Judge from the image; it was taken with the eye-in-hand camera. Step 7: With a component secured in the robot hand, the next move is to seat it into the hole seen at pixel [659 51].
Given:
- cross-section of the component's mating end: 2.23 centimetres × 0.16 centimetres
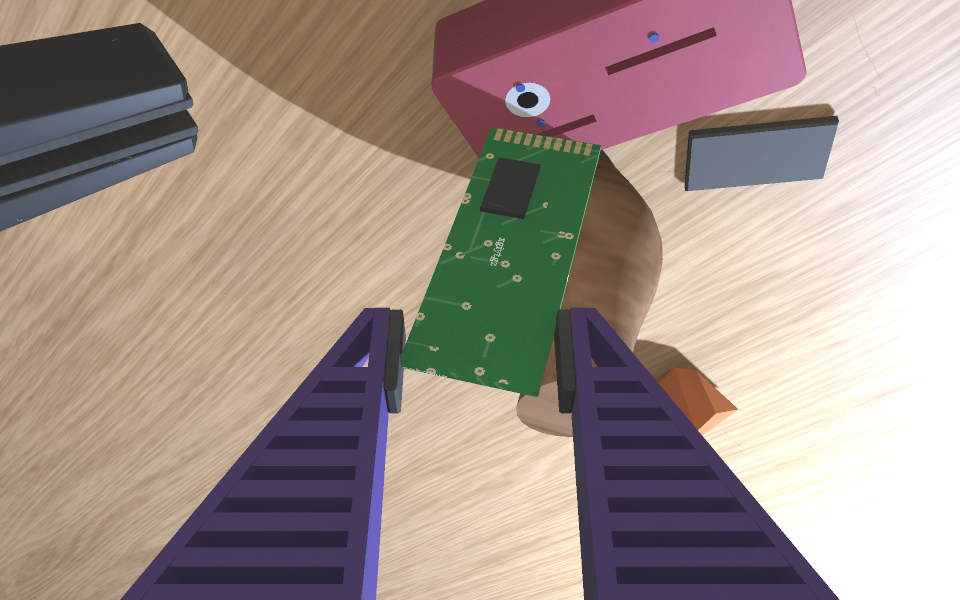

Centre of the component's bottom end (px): (545, 138)
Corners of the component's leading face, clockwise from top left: (491, 126), (601, 144), (600, 150), (491, 132)
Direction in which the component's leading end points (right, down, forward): [0.25, -0.74, 0.62]
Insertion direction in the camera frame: [0.01, -0.82, 0.57]
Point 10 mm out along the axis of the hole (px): (665, 84)
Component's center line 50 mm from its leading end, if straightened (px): (557, 353)
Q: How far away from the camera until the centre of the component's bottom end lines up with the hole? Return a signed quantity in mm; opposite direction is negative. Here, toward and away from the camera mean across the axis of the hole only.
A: -1
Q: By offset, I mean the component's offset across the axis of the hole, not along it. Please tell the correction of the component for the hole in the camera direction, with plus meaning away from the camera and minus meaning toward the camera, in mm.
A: -1 mm
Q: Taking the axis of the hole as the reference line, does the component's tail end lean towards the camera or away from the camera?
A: Towards
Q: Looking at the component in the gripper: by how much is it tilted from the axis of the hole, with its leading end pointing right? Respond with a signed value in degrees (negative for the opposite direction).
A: 13
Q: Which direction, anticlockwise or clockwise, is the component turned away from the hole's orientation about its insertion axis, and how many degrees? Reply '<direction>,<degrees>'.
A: clockwise,26
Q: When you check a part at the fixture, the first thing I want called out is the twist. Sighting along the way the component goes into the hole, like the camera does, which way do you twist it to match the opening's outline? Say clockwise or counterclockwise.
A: counterclockwise
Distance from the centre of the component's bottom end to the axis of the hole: 25 mm
